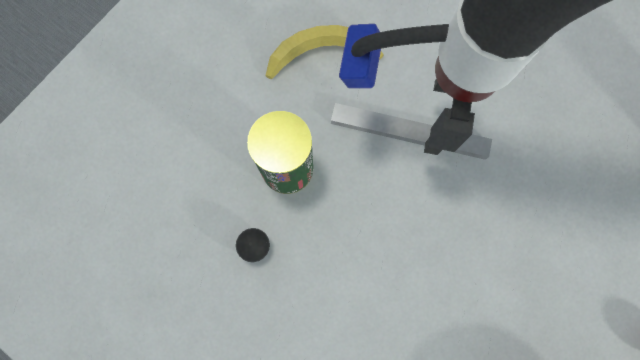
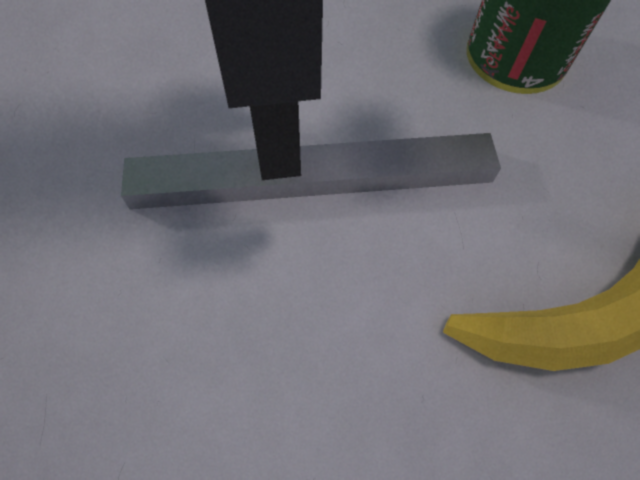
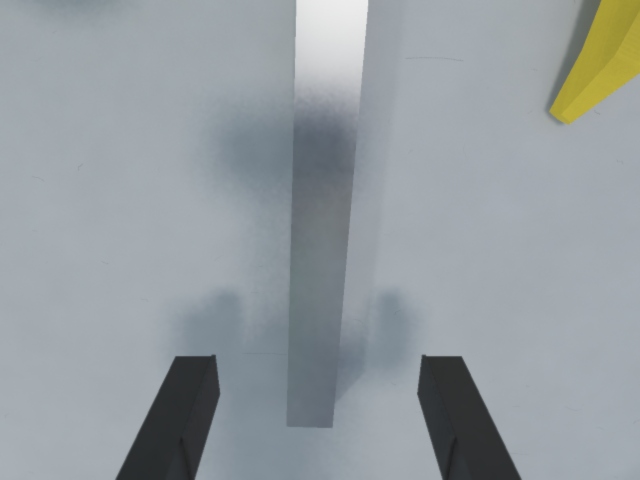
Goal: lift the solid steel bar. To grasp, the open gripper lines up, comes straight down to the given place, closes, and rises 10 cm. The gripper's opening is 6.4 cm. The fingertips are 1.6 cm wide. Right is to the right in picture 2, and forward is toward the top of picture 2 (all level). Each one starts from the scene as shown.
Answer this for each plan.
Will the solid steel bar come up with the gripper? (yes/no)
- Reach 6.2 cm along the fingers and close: yes
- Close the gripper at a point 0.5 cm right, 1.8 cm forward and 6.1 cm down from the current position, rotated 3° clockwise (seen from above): yes
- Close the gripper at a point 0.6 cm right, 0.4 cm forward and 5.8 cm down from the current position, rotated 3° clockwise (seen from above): yes
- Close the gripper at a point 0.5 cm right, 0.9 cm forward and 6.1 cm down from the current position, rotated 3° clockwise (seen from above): yes
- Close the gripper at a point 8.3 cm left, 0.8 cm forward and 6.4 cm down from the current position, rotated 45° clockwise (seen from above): no
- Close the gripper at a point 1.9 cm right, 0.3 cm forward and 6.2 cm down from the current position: yes
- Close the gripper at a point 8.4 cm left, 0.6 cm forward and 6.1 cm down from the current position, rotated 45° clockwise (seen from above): no
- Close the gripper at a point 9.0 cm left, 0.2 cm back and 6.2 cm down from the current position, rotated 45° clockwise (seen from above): no
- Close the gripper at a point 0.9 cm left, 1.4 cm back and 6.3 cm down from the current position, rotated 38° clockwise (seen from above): no
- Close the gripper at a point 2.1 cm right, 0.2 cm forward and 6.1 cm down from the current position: yes
